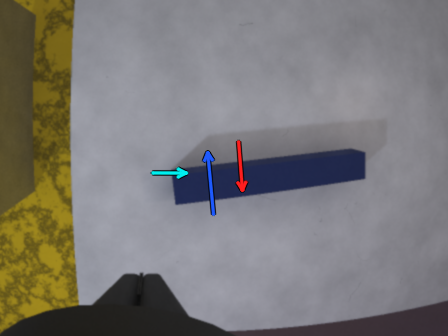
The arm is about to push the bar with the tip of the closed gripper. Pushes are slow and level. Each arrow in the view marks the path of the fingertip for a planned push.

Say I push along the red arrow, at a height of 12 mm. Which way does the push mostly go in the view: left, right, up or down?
down

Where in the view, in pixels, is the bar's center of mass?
(273, 174)

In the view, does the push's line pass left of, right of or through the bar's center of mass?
Left of it

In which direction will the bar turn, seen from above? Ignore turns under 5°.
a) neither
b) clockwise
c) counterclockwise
c
